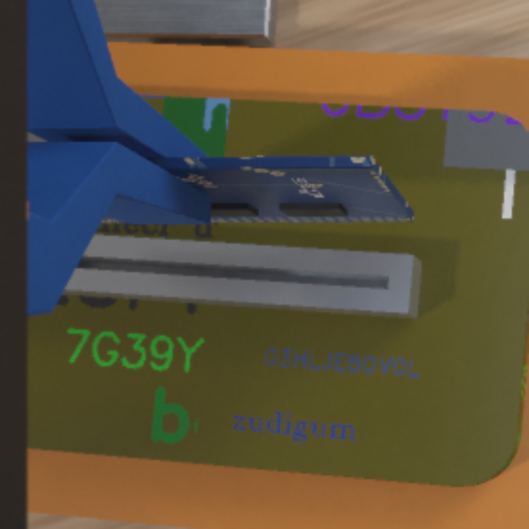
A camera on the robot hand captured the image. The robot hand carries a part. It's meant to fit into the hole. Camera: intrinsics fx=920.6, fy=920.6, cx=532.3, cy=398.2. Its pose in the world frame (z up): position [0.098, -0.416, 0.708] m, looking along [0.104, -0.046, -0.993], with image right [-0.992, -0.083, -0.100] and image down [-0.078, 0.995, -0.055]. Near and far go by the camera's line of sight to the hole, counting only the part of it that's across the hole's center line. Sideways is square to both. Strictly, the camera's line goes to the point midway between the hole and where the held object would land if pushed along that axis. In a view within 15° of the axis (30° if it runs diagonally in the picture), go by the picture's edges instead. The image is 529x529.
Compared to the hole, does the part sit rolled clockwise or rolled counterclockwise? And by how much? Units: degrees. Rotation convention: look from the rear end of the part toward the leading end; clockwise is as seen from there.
5 deg counterclockwise

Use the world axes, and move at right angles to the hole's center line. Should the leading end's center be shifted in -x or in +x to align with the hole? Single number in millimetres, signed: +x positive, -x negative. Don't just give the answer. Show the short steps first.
Move down in the image ≈ 9.0 mm, along [0.38, 0.93, 0.00]
Move away from the camera ≈ 4.1 mm, along [0.93, -0.38, 0.00]
x: 9.0 × 0.38 + 4.1 × 0.93 = 7.2 mm
Answer: 7.2

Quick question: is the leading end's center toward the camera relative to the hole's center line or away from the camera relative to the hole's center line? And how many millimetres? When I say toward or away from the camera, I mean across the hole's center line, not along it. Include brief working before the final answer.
Leading end at (226, 217), hole at (217, 271)
Gap along the axis ≈ 14.1 mm
Pushed straight in, it lands at (259, 237)
Its miss has a component of 21.5 px toward the camera
Scale that way ≈ 5.19 px/mm
Offset = 21.5 / 5.19 = 4.1 mm
Answer: 4.1 mm toward

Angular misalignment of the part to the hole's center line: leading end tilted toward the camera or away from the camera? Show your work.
If it were straight, the part would be seen about 28° from end-on
It's seen about 22° from end-on
Its rear end leans 28 - 22 = 6° toward the camera, so its leading end points away from the camera
Answer: Away

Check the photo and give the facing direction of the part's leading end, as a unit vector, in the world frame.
[0.08, -0.05, -1.00]

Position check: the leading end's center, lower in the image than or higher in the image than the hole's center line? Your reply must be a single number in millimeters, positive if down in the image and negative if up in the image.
-9.0

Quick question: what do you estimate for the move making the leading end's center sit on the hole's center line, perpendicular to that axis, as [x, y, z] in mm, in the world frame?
[7.2, 6.8, 0.0]

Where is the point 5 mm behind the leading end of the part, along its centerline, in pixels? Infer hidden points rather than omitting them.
(215, 211)

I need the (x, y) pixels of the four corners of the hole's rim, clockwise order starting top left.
(55, 254), (387, 275), (385, 289), (54, 266)

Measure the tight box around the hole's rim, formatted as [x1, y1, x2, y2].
[54, 254, 387, 289]

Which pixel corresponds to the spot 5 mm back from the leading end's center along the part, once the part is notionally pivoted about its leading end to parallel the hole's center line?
(212, 210)

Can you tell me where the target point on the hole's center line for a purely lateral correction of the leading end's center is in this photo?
(180, 255)

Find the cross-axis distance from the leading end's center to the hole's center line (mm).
9.9
